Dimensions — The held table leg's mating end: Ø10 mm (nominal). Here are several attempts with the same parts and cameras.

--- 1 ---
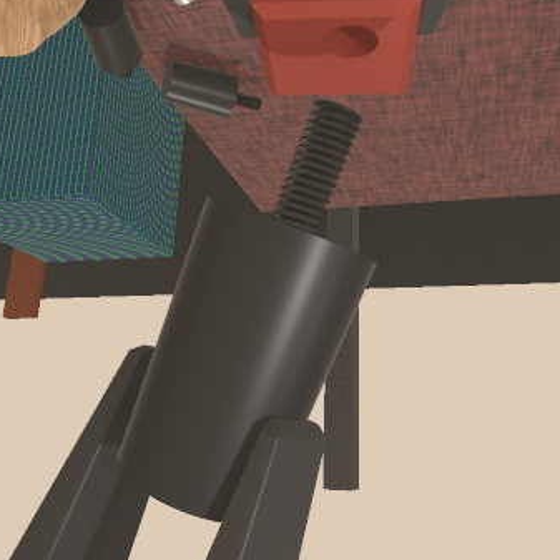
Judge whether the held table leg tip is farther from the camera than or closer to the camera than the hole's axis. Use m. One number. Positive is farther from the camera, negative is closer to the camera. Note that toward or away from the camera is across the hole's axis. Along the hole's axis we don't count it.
0.002
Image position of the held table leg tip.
(338, 110)
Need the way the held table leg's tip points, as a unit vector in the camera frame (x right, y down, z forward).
[0.37, -0.93, 0.01]

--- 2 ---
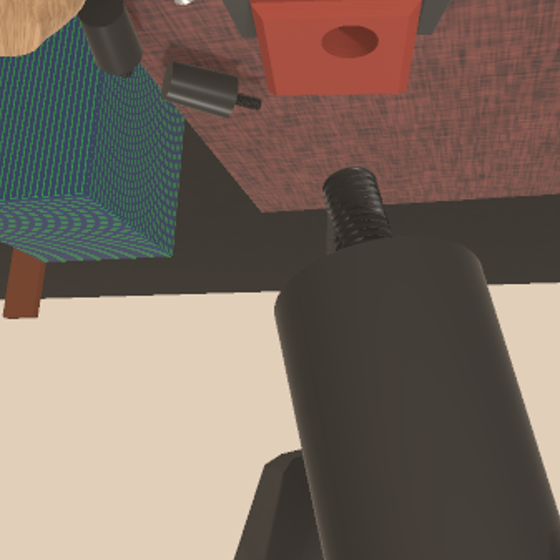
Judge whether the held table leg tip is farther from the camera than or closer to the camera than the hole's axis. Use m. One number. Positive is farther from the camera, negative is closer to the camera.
0.002
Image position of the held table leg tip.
(348, 184)
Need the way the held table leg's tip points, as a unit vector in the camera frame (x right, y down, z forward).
[-0.14, -0.81, 0.57]

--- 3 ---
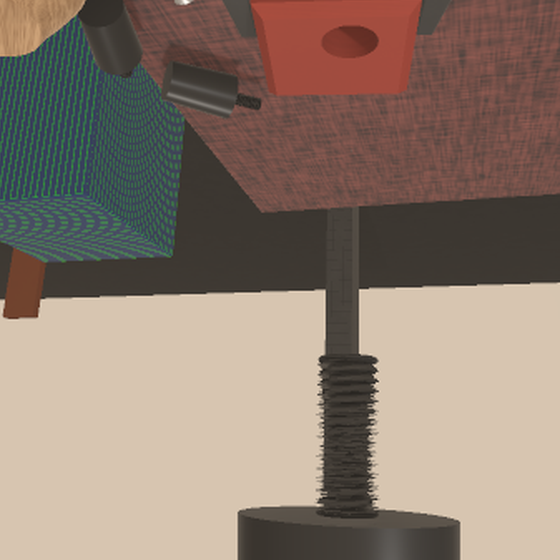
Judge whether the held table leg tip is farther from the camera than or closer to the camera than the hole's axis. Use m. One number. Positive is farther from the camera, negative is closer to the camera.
0.000
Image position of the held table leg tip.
(348, 357)
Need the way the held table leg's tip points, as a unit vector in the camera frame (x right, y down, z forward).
[0.04, -0.96, 0.29]

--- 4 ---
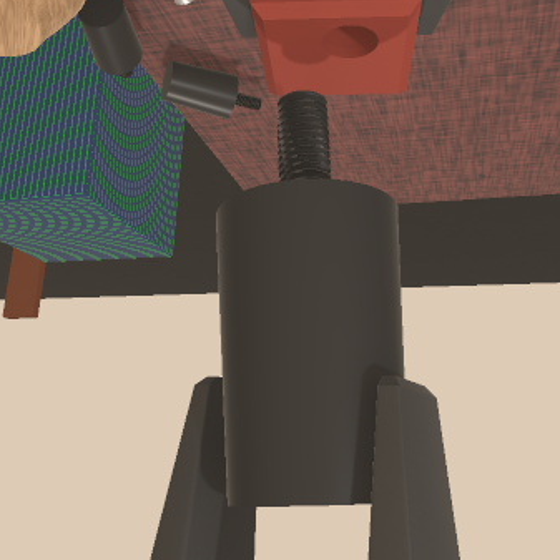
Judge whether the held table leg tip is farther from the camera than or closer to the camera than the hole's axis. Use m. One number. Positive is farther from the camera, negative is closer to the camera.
0.008
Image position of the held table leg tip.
(301, 102)
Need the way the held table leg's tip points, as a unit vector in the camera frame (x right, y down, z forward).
[-0.02, -0.94, 0.33]
